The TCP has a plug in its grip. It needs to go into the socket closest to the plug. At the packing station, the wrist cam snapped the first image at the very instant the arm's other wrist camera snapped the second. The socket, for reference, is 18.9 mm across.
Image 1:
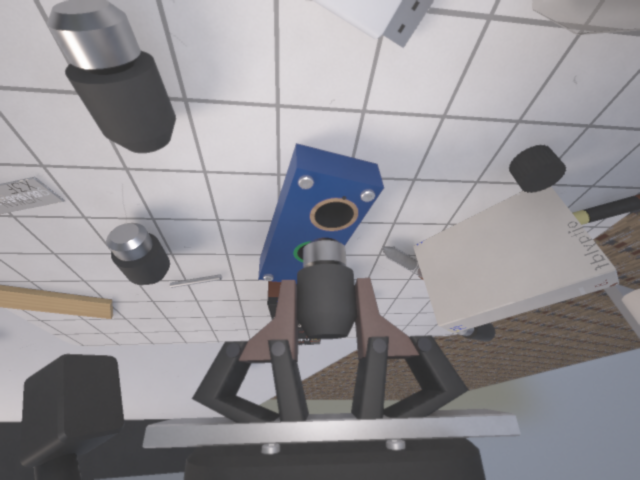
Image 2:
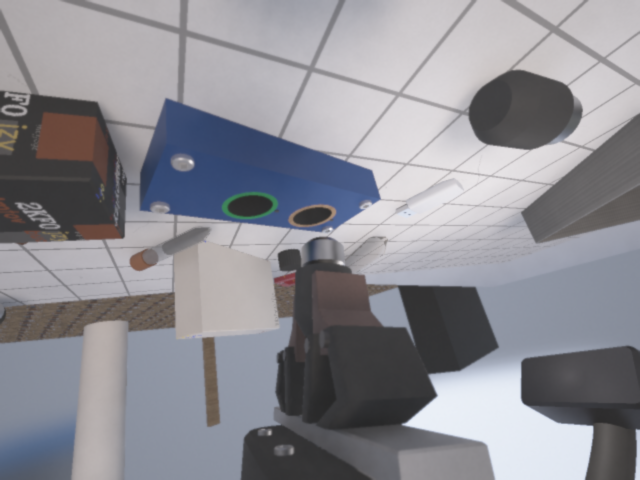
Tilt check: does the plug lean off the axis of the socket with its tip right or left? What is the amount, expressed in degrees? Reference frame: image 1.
Right, 3°
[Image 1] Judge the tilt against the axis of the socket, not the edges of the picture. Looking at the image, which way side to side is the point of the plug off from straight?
Right
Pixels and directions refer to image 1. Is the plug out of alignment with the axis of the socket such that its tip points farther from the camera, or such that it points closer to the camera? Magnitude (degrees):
Closer, 11°
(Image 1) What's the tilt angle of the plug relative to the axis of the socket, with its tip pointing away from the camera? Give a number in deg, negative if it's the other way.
-11
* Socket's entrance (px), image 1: (334, 215)
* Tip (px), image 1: (324, 244)
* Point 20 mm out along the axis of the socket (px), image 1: (338, 250)
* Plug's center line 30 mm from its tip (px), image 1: (326, 312)
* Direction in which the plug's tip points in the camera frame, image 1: [-0.03, -0.90, 0.44]
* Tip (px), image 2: (322, 243)
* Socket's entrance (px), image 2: (312, 216)
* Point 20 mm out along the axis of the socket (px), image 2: (320, 256)
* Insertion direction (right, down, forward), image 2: [-0.20, -0.92, 0.34]
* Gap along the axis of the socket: 16.0 mm
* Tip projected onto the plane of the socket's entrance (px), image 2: (315, 210)
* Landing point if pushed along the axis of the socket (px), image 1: (321, 216)
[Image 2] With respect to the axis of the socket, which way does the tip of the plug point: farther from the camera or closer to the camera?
Farther
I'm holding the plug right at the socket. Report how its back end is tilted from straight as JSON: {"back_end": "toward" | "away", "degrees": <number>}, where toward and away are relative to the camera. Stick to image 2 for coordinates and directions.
{"back_end": "toward", "degrees": 6}
